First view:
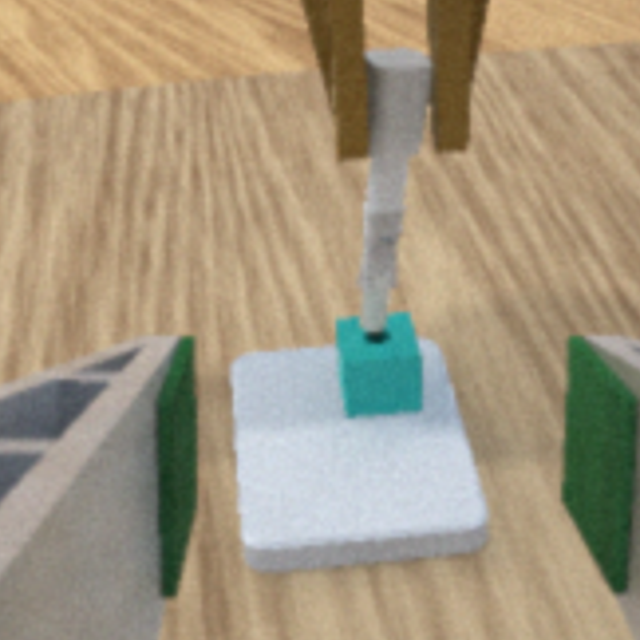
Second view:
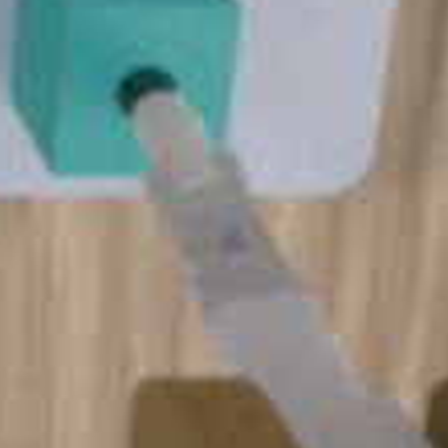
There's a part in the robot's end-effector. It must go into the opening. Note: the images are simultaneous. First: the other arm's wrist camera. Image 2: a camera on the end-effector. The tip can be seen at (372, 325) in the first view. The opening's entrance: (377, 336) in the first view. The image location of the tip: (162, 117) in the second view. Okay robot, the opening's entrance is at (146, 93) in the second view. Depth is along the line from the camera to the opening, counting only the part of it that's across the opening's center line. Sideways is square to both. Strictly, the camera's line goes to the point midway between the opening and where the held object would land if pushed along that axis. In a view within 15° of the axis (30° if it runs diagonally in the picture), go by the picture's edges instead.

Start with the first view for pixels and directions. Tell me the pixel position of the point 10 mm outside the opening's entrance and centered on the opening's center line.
(375, 286)

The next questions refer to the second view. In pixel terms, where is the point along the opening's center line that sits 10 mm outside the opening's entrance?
(201, 168)

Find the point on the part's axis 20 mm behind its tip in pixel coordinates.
(249, 291)

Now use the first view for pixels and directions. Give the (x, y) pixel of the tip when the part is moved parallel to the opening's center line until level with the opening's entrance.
(372, 333)

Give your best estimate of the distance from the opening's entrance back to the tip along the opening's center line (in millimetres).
1.8

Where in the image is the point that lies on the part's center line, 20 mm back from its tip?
(383, 222)

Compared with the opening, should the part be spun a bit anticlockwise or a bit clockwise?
clockwise

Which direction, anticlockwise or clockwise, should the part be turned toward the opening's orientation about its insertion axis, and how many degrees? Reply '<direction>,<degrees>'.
clockwise,18

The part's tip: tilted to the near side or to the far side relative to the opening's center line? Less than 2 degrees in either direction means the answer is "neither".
neither

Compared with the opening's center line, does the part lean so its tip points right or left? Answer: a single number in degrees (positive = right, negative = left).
-7

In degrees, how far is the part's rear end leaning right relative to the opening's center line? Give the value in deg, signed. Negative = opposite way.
7

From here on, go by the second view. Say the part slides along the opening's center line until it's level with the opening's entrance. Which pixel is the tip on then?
(153, 104)
